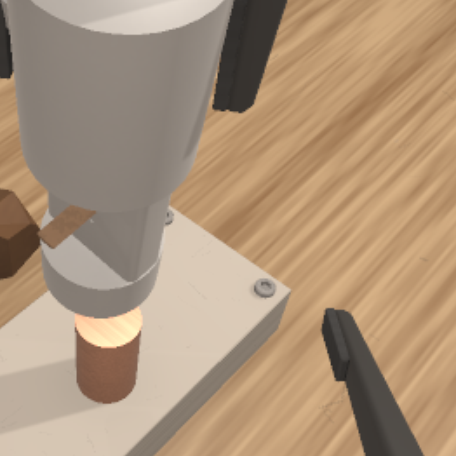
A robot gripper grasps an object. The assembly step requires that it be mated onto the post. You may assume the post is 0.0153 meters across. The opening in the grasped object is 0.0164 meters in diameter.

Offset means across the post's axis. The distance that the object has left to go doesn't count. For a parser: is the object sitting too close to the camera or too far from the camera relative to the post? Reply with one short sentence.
It is too close to the camera.
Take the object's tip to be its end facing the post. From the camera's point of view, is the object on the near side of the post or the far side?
The near side.
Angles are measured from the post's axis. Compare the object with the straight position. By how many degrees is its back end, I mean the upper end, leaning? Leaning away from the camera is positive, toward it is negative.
-10°
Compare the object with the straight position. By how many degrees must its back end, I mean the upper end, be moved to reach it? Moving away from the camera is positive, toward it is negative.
+10°
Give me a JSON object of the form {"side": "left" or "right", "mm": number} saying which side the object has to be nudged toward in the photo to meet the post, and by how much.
{"side": "right", "mm": 2.0}
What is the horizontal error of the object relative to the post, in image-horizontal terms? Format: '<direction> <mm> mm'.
left 2.0 mm
